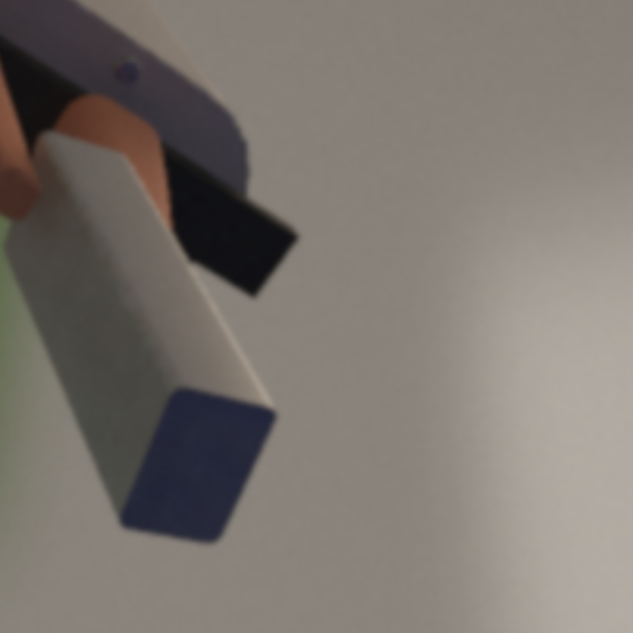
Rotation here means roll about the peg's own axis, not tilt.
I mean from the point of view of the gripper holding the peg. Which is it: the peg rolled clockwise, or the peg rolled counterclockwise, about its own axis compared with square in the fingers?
Clockwise

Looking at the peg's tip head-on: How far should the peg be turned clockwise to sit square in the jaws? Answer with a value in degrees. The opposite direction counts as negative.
14.3
